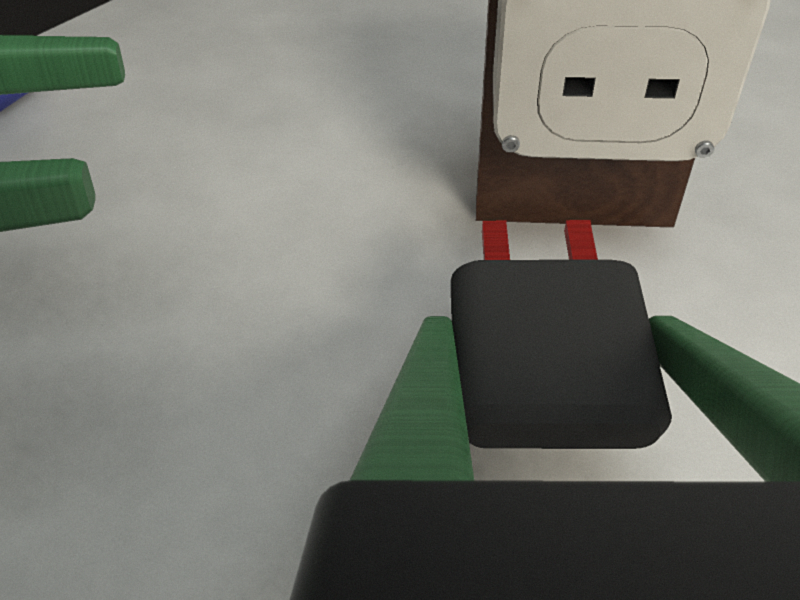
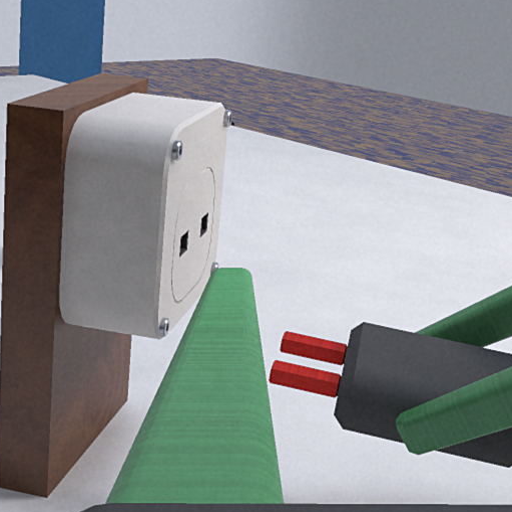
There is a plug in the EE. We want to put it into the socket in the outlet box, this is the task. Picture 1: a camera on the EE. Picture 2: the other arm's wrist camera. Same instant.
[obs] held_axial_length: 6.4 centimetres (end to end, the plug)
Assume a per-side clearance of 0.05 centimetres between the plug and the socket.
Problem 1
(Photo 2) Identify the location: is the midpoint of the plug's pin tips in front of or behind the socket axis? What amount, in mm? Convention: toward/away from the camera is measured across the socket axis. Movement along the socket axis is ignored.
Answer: in front, 12.8 mm

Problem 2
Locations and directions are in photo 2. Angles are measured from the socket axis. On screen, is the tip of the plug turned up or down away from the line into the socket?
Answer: up

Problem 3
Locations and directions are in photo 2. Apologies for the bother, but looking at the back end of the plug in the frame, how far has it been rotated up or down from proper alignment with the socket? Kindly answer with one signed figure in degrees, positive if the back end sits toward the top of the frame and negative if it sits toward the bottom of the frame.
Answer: -3°

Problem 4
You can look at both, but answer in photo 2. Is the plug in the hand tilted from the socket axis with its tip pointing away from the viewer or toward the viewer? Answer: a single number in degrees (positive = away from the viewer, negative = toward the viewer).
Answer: -5

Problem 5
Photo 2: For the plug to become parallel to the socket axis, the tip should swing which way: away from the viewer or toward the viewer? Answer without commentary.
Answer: away

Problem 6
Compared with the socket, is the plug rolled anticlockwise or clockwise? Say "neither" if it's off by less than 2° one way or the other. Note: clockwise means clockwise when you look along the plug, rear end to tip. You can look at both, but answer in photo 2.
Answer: neither

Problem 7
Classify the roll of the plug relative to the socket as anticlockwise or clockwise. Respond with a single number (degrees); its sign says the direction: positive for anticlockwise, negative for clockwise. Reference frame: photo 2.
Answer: 0

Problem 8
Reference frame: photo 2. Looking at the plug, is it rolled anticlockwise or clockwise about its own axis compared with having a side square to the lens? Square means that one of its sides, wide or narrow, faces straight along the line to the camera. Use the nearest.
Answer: anticlockwise

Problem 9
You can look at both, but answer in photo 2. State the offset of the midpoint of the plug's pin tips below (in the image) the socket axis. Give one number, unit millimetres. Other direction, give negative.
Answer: 29.2
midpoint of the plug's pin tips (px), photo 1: (535, 224)
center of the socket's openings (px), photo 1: (620, 87)
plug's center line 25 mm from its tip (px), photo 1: (544, 296)
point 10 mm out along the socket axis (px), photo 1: (624, 108)
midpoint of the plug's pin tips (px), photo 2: (276, 355)
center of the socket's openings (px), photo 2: (194, 233)
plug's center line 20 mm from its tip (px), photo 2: (351, 372)
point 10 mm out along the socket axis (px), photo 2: (228, 238)
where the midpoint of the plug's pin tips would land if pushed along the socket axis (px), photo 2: (167, 336)
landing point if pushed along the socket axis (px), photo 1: (531, 157)

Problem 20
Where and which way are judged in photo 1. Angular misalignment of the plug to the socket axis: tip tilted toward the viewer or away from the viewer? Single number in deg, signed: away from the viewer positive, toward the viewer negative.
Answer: -5

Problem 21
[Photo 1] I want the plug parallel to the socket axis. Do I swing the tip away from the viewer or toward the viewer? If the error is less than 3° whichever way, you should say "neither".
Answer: away
